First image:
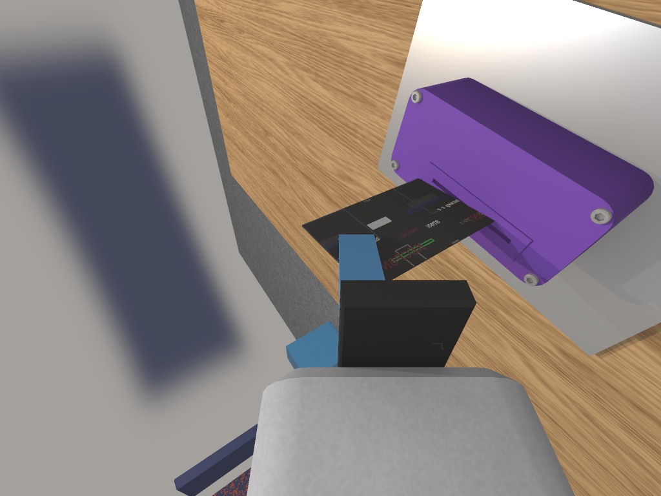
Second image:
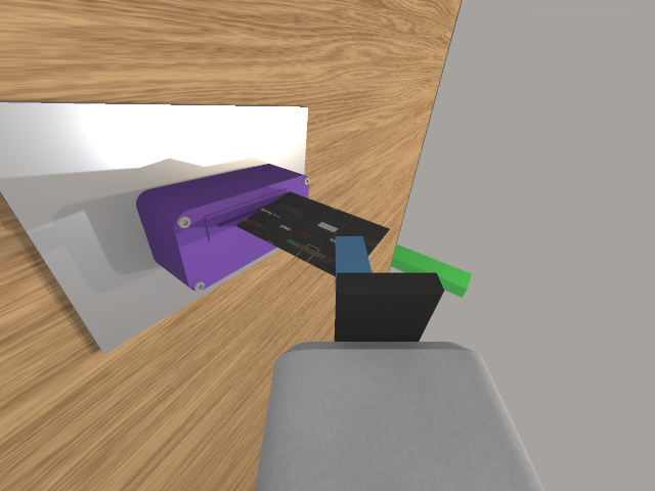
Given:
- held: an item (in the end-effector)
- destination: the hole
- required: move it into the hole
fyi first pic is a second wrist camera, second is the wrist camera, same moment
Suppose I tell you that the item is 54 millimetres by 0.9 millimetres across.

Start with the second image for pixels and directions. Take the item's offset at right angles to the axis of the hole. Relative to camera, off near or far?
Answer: Far

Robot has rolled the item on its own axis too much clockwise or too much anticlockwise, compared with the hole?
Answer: anticlockwise

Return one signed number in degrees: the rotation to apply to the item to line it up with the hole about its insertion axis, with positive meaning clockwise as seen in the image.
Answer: 11

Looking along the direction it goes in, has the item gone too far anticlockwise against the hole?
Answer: Yes

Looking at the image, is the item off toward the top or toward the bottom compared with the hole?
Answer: It's off toward the top of the image.
